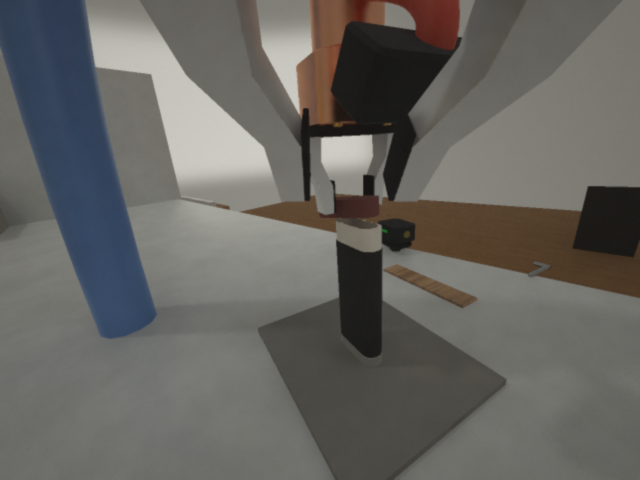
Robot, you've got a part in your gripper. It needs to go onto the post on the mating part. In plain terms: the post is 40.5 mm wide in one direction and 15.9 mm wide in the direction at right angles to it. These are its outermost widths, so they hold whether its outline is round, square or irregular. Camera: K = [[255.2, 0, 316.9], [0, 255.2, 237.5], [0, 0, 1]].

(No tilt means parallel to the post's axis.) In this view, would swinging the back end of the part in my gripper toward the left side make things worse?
Yes

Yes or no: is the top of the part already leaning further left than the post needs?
yes

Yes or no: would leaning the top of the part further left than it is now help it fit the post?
no

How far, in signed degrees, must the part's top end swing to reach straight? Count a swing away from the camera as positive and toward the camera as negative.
-3.9°

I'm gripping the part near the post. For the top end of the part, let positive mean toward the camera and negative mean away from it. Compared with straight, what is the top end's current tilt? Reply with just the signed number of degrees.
-3.9

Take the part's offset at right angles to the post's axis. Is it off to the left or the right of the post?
left
